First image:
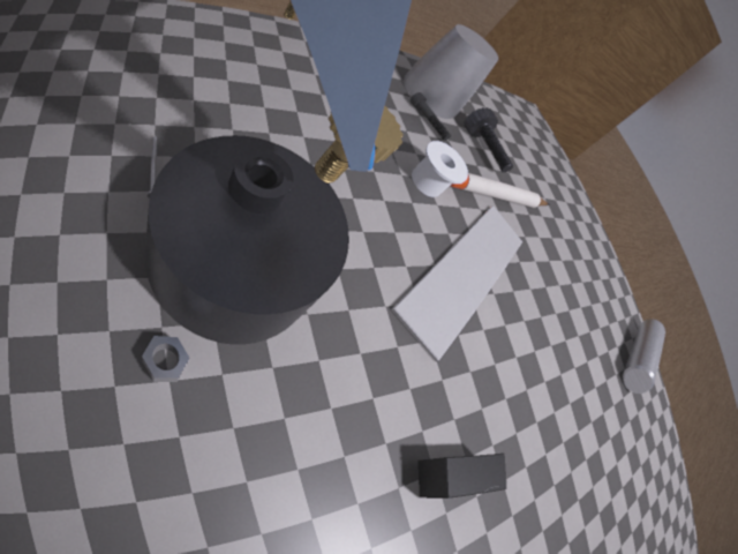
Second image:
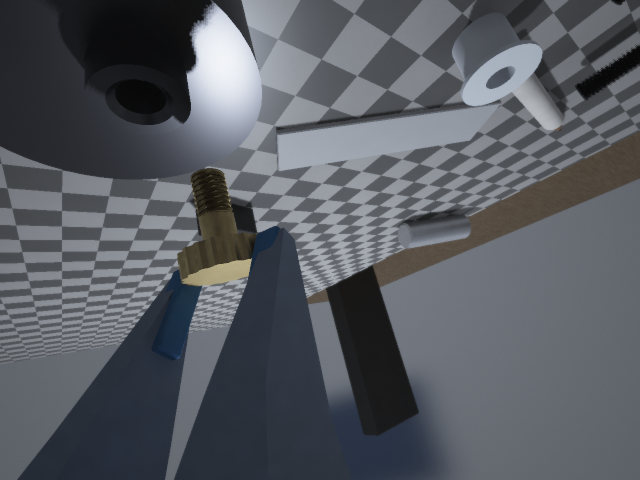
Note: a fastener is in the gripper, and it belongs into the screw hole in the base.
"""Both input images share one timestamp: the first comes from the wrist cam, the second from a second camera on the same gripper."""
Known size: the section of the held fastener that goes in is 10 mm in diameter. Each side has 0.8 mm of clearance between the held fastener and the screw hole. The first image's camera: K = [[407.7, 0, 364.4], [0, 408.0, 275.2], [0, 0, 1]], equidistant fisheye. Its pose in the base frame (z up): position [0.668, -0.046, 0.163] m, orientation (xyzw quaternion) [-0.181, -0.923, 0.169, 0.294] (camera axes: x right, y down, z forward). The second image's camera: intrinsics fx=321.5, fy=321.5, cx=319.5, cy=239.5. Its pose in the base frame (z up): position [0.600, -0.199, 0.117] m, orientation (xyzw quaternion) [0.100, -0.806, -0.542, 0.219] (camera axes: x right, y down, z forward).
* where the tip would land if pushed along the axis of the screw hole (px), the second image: (201, 139)
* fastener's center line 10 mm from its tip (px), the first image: (339, 156)
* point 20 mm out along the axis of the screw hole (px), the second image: (147, 170)
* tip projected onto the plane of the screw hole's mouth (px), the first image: (311, 193)
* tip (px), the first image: (325, 172)
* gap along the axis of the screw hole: 13.4 mm
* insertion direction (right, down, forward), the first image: [-0.48, 0.42, 0.77]

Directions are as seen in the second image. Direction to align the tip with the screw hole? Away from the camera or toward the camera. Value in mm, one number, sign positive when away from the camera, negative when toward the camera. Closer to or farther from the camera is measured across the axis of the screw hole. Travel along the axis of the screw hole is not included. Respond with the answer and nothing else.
-13.6

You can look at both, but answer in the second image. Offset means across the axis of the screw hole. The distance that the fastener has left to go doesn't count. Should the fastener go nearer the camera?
Yes
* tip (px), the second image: (207, 176)
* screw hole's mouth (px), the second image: (141, 104)
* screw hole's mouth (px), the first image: (264, 172)
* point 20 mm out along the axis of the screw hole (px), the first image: (282, 137)

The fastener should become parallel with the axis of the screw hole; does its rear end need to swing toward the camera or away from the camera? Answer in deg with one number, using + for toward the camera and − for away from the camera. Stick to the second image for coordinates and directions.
4

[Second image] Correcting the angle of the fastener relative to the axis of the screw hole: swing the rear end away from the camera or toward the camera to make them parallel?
toward
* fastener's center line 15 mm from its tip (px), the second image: (217, 222)

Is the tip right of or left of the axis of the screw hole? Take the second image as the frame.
right

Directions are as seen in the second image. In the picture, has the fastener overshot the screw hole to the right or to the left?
It has overshot to the right.

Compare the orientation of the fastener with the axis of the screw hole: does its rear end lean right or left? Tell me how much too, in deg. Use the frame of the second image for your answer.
3° right

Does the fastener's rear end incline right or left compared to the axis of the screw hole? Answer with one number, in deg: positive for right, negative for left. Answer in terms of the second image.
3
